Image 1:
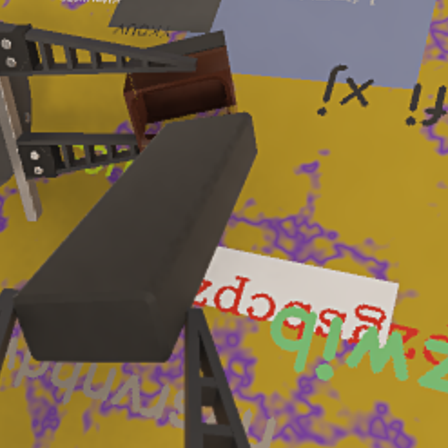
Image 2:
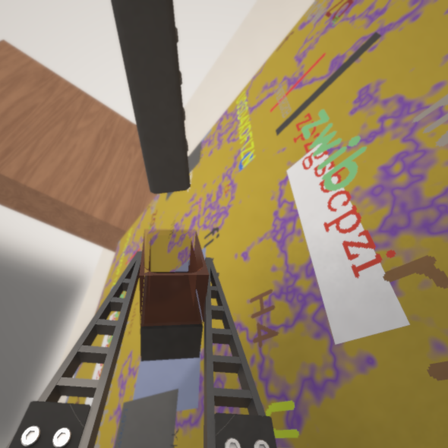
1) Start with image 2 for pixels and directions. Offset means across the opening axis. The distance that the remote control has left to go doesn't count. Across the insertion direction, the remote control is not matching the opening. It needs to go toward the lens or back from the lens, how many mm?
Toward the lens, 10.5 mm.

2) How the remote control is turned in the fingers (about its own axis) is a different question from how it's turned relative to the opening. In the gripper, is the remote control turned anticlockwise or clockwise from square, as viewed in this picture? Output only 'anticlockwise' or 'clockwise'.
anticlockwise

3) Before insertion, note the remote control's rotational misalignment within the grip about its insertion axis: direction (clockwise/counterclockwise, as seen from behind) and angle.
Counterclockwise, 20°

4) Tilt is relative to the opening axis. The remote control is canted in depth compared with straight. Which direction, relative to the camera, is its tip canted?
Away from the camera

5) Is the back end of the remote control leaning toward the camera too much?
Yes

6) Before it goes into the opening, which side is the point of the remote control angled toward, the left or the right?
It's angled toward the right.

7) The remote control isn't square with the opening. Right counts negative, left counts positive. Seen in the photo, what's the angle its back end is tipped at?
9°

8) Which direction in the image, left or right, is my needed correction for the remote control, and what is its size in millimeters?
Right, 2.9 mm

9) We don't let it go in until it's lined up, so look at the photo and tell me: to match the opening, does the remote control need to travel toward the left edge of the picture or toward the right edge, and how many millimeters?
Toward the right edge, 2.9 mm
